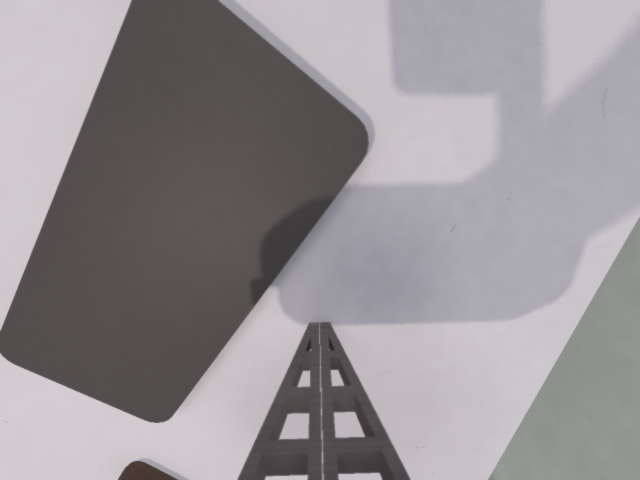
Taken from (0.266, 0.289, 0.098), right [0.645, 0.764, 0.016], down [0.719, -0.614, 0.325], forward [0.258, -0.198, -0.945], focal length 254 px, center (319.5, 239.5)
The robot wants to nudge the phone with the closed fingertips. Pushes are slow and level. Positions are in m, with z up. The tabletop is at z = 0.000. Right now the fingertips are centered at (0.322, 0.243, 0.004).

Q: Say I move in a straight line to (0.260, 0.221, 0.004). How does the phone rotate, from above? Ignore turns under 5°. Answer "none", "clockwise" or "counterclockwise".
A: none
